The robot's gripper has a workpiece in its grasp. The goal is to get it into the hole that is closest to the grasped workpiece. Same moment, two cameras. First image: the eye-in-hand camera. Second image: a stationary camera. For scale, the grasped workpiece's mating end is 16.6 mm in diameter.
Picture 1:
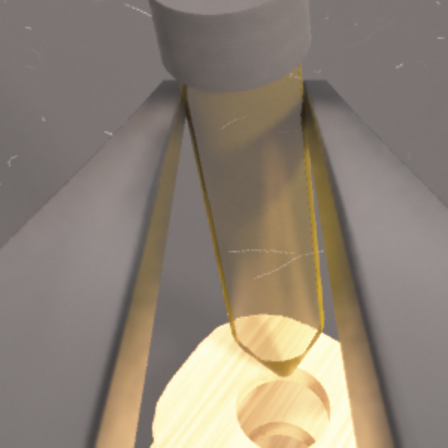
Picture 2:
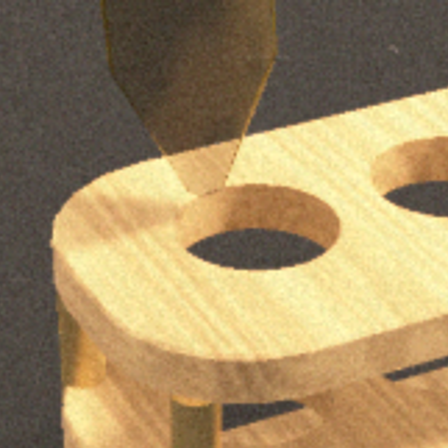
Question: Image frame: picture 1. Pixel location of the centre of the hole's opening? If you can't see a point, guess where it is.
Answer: (283, 407)
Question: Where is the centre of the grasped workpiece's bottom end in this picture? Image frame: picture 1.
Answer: (284, 367)
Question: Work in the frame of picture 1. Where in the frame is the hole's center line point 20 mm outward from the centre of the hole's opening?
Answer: (286, 346)
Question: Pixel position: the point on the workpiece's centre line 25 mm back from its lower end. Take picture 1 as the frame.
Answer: (271, 283)
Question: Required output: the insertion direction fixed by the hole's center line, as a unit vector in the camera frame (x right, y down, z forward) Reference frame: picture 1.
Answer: [0.00, 0.75, 0.66]
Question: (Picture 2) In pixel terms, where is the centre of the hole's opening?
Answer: (256, 226)
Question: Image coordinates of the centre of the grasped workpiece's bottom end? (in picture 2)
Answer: (204, 184)
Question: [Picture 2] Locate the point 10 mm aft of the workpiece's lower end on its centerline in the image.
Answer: (196, 98)
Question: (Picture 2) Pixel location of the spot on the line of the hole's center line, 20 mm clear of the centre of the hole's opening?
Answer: (259, 42)
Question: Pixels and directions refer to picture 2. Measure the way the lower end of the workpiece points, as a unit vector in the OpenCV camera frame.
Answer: [0.09, 0.68, 0.73]
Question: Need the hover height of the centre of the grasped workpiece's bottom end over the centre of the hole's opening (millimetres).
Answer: 2.9
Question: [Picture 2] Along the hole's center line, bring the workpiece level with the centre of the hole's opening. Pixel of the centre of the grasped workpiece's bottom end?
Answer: (204, 208)
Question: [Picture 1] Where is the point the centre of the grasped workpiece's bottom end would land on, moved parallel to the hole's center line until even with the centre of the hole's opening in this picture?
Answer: (283, 375)
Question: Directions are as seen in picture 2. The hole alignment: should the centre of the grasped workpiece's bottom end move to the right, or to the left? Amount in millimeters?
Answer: 5.4 mm right
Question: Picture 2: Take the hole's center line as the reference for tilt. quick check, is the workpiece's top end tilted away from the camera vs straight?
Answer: no
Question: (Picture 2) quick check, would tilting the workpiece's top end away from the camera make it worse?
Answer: no
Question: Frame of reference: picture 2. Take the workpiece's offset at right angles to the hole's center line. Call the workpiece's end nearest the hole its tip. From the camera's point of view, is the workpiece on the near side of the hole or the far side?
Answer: The far side.
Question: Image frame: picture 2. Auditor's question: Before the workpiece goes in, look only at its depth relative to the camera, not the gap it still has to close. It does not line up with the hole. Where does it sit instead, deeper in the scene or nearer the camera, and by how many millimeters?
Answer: Deeper in the scene, 3.5 mm
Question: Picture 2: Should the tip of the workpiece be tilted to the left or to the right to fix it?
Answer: The tip should be tilted to the left.
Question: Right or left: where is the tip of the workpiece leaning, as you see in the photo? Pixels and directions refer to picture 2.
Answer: right
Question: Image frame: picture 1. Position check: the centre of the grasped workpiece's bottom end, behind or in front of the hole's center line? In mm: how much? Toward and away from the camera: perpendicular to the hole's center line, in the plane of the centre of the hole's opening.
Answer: 6.4 mm behind
